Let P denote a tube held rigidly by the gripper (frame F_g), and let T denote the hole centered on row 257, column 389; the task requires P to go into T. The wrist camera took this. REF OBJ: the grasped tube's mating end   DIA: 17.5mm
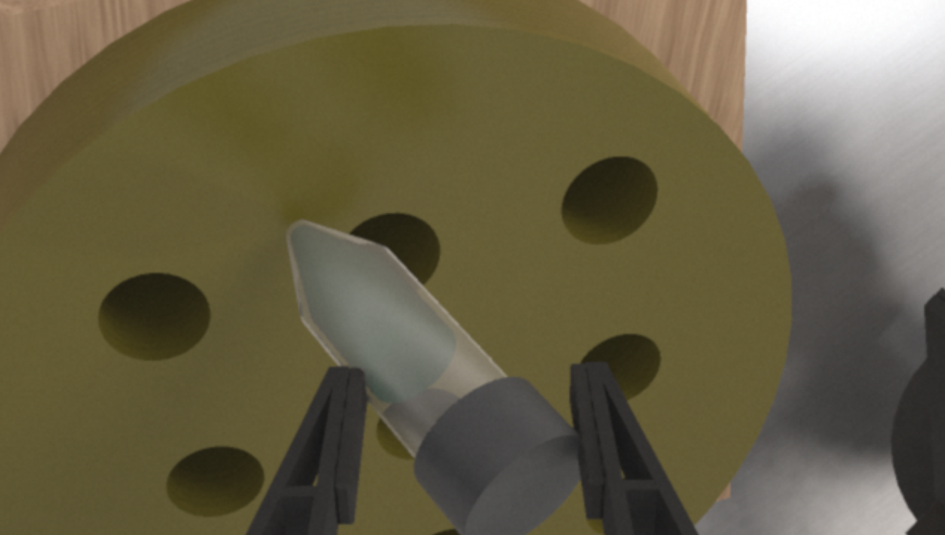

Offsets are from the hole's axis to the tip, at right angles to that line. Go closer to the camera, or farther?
Farther.

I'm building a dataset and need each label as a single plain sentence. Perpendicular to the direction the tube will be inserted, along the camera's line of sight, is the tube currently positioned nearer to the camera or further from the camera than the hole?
It is positioned nearer to the camera.

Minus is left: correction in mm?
13 mm

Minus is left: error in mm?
-13 mm

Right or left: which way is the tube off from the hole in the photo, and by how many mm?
Left, 13 mm

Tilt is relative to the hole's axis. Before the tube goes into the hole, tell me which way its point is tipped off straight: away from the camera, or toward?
Toward

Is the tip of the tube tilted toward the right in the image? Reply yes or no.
no
